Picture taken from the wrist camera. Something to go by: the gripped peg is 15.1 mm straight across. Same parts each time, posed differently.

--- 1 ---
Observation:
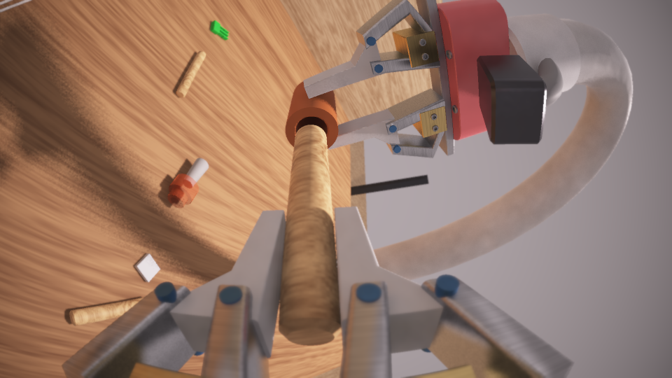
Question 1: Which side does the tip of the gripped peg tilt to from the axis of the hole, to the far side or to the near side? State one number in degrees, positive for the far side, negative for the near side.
2.9
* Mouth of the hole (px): [311, 131]

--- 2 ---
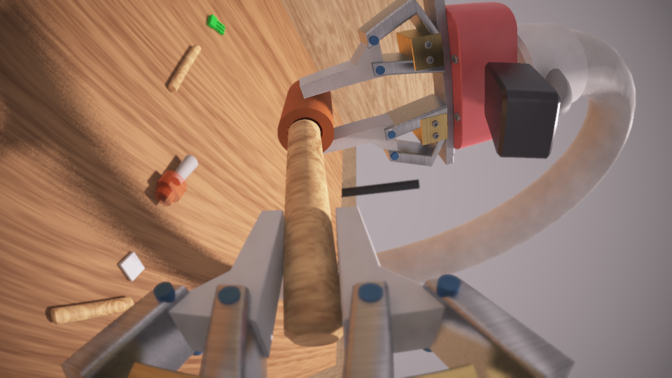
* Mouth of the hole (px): [305, 133]

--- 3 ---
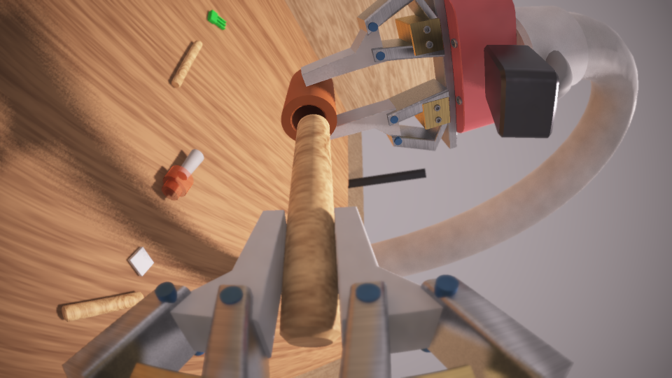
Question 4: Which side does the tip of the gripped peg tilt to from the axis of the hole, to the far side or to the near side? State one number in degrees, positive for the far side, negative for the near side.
-1.4
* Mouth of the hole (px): [308, 120]

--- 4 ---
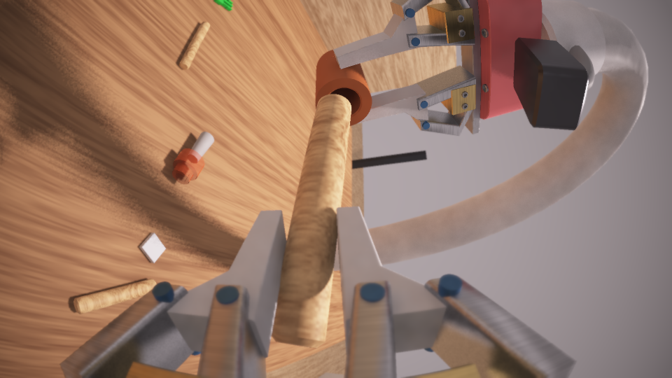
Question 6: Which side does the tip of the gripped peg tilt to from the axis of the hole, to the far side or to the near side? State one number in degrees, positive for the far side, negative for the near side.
-8.1
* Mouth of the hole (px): [343, 103]

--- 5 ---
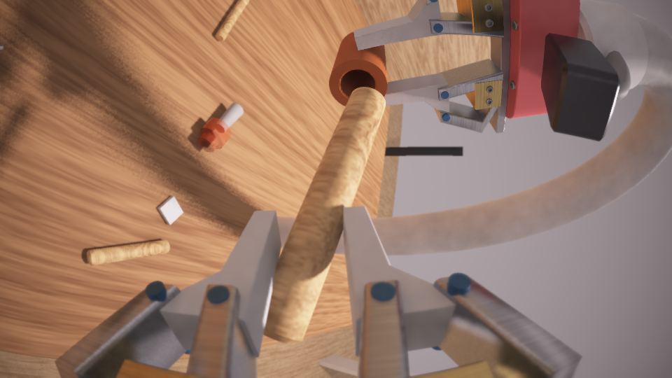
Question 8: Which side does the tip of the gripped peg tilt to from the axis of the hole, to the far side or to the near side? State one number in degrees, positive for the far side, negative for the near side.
-12.1
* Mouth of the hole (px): [358, 85]

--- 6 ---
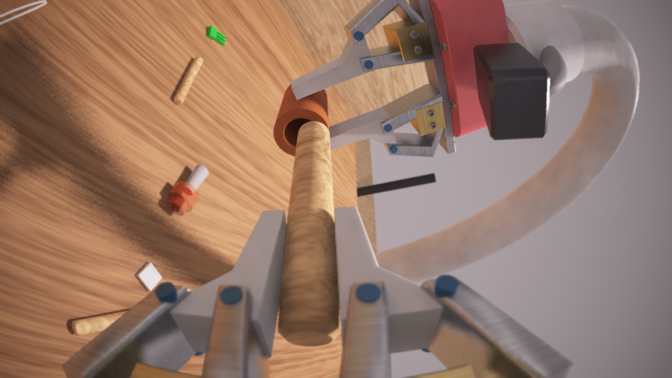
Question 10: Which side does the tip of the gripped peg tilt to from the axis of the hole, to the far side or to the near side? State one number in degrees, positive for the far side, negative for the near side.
0.5
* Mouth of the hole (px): [301, 134]

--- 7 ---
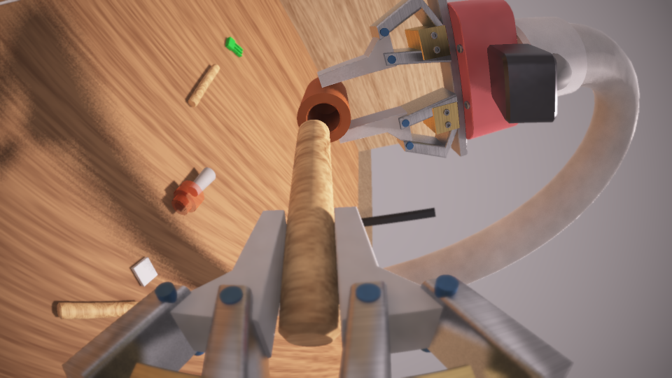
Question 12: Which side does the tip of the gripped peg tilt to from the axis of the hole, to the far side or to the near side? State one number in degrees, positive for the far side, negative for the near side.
-6.4
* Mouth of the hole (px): [323, 119]

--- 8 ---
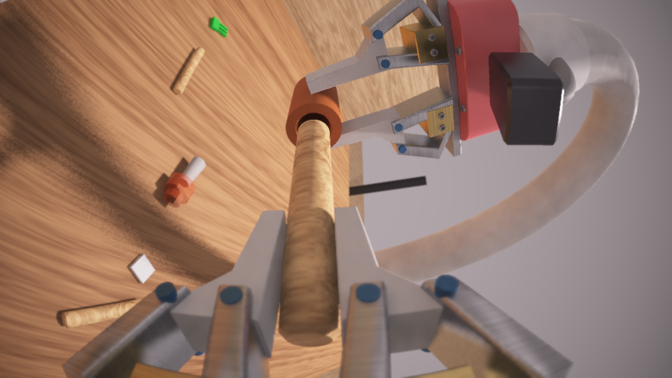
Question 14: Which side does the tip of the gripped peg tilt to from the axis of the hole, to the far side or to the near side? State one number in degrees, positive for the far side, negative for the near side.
0.0
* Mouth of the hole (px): [313, 128]
